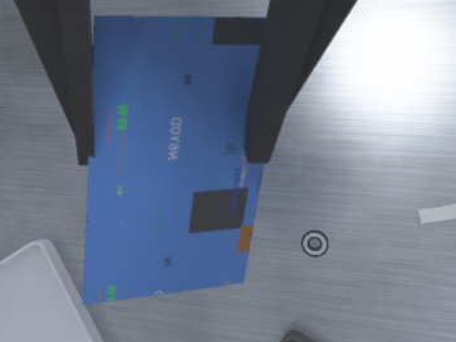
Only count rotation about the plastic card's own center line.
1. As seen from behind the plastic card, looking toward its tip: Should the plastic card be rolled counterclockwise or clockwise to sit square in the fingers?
clockwise

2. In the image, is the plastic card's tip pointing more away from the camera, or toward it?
away

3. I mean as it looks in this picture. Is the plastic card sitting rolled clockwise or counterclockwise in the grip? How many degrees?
17° counterclockwise

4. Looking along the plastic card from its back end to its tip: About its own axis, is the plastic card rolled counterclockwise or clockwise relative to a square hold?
counterclockwise

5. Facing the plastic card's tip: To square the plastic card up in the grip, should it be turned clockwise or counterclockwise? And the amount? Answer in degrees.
17° counterclockwise
